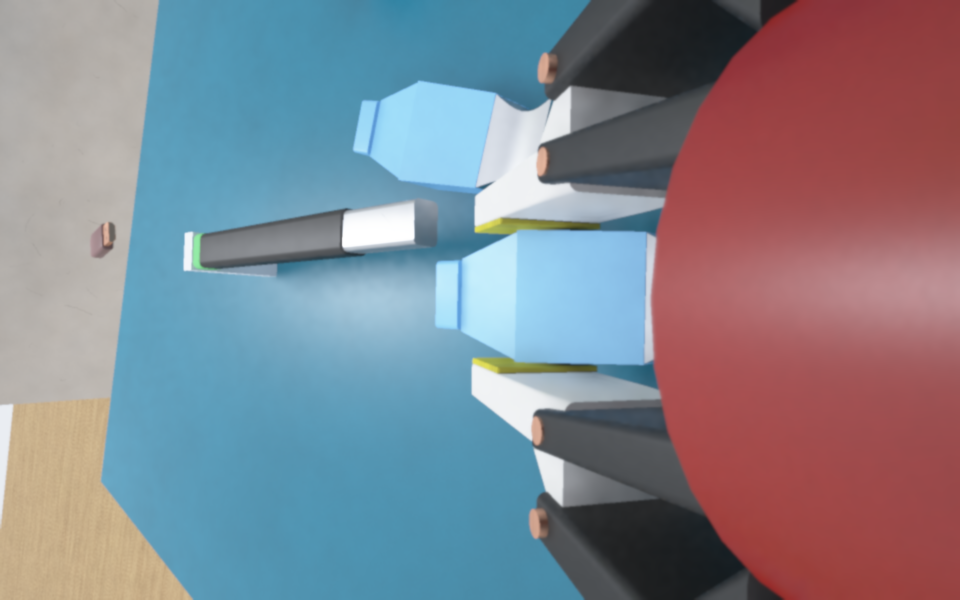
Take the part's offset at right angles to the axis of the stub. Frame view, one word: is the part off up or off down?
down
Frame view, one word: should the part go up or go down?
up
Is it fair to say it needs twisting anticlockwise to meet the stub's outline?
No
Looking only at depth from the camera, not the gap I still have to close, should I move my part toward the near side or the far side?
Toward the near side.
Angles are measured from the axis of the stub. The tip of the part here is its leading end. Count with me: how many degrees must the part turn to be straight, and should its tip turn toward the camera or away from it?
2 degrees, toward the camera.
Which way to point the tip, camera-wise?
Toward the camera.
